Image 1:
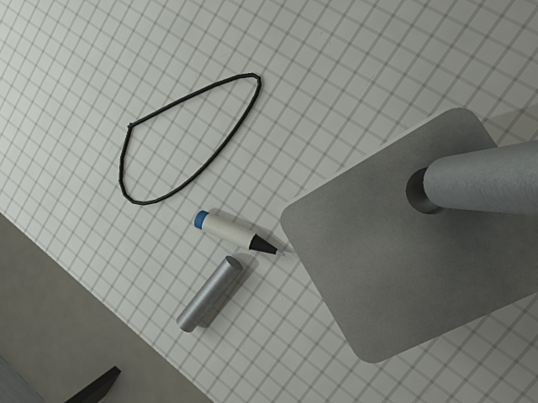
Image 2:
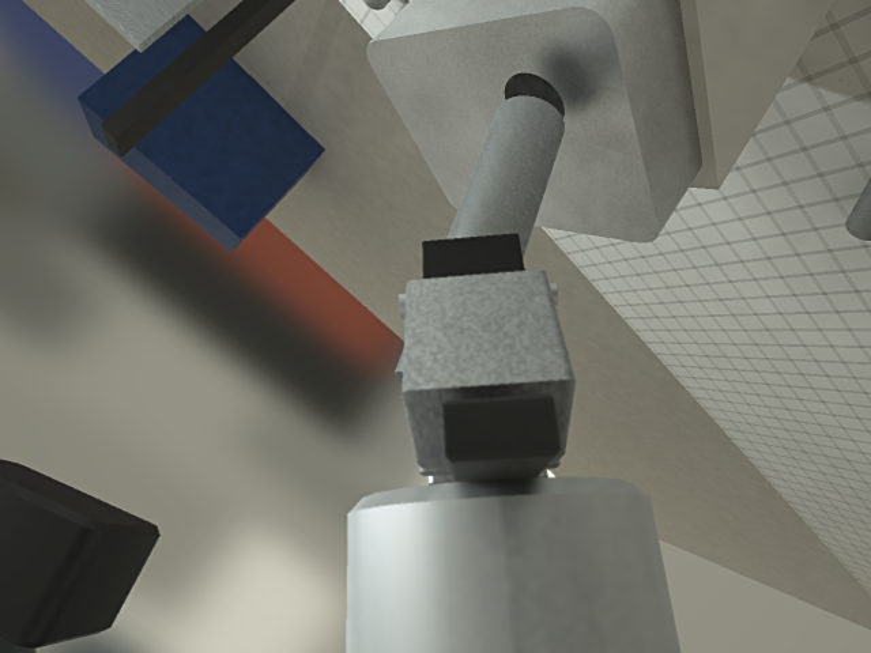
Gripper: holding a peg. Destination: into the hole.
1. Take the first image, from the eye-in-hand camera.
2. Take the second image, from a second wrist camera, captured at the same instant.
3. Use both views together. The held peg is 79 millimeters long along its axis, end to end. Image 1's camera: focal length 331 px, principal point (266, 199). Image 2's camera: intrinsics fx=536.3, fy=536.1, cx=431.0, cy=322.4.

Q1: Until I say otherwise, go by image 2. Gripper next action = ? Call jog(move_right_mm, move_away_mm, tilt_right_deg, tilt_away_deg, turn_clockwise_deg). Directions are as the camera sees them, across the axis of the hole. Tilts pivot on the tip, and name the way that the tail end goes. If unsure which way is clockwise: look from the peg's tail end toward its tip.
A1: jog(-2.6, 4.2, -15, 5, 0)
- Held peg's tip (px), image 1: (448, 182)
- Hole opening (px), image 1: (431, 190)
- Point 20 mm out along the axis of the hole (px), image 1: (444, 189)
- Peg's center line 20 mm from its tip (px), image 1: (485, 180)
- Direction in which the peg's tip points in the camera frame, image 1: [-0.03, -0.02, 1.00]
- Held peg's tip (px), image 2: (529, 124)
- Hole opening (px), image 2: (533, 103)
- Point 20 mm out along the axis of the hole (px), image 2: (495, 150)
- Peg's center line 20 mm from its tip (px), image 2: (508, 181)
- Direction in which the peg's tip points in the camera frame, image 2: [0.33, -0.88, 0.34]
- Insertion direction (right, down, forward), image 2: [0.58, -0.76, 0.29]
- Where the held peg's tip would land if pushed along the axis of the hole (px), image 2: (547, 101)
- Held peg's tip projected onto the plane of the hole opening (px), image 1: (441, 183)
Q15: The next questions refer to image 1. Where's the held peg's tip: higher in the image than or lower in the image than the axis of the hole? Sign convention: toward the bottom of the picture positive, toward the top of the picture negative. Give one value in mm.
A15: -3
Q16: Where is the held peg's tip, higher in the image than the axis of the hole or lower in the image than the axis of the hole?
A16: Higher
